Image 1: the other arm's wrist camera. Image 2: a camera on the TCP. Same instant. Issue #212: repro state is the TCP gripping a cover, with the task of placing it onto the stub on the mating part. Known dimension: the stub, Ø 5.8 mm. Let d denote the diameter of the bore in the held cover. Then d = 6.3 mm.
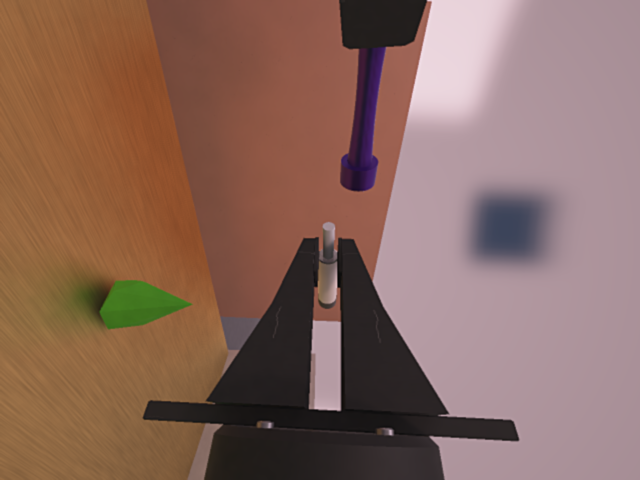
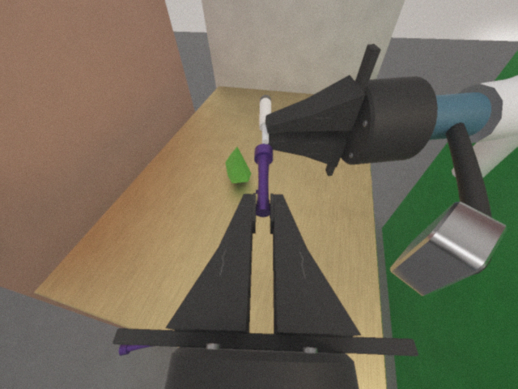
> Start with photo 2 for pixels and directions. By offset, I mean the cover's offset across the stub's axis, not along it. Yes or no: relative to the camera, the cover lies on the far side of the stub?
No
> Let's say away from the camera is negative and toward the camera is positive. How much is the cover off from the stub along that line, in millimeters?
+11 mm
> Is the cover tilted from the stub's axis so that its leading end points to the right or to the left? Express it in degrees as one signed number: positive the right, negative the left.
0.0
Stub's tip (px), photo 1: (328, 226)
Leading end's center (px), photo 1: (357, 181)
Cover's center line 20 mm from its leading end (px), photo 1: (362, 134)
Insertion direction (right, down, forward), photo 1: [0.02, 0.67, 0.74]
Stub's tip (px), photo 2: (265, 142)
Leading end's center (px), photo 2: (263, 150)
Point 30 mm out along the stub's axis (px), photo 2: (265, 166)
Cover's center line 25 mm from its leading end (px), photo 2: (263, 174)
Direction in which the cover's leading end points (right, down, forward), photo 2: [0.03, -0.80, 0.60]
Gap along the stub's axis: 25 mm
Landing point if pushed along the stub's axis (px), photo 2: (263, 131)
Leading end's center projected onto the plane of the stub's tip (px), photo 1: (352, 224)
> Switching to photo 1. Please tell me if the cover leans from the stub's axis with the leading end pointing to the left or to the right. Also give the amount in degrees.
0.0 degrees
